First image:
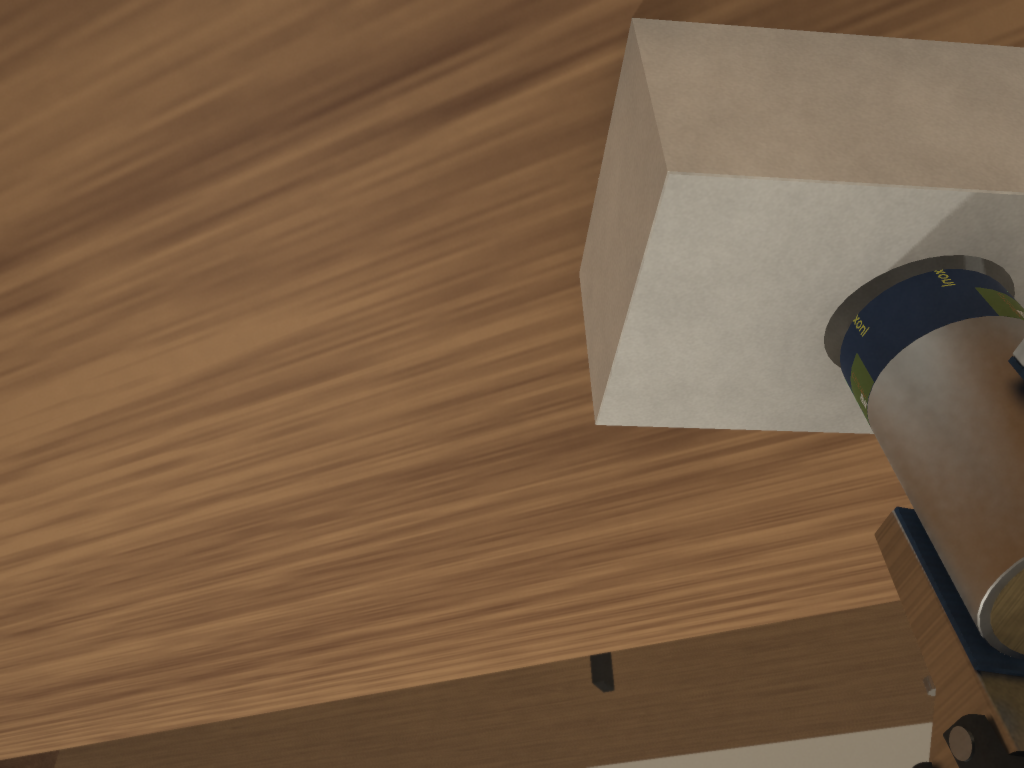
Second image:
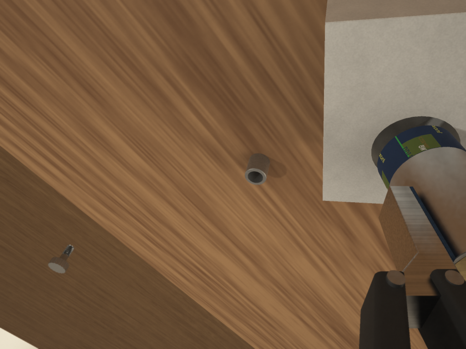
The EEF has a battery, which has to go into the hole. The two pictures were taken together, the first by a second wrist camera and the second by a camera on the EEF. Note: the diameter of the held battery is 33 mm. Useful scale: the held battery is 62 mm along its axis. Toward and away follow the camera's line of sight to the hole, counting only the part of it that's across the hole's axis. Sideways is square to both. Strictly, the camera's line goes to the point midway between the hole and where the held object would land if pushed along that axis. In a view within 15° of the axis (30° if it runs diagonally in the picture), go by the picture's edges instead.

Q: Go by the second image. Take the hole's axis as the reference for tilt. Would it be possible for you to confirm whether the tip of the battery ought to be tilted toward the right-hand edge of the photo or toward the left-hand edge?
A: It ought to be tilted toward the right-hand edge.
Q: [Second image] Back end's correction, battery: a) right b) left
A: b
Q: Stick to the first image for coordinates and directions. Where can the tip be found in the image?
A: (925, 340)
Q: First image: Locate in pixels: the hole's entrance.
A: (916, 321)
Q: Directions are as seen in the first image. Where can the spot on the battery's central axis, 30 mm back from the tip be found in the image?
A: (997, 443)
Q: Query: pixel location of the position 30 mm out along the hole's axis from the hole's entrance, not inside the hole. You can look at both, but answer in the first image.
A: (973, 445)
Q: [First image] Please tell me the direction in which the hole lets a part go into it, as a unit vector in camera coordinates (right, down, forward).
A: [-0.02, -0.78, 0.62]
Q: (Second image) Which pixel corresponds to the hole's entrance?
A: (414, 150)
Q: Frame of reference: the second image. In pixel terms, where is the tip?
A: (415, 157)
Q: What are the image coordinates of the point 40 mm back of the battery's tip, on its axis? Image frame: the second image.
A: (460, 224)
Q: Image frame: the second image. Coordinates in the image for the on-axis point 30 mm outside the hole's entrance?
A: (424, 197)
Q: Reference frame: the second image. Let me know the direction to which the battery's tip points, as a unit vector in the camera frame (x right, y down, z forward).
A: [0.00, -0.62, 0.79]
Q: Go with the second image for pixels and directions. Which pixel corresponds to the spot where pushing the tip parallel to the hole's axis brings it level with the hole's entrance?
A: (414, 150)
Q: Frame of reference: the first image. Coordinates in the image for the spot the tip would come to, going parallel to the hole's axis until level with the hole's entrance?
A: (916, 321)
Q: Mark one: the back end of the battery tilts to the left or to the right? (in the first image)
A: right
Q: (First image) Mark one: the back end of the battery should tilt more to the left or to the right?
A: left
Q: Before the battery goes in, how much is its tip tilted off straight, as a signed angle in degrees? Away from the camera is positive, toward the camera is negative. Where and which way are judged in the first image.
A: +12°
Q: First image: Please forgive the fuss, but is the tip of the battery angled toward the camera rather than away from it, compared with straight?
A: No
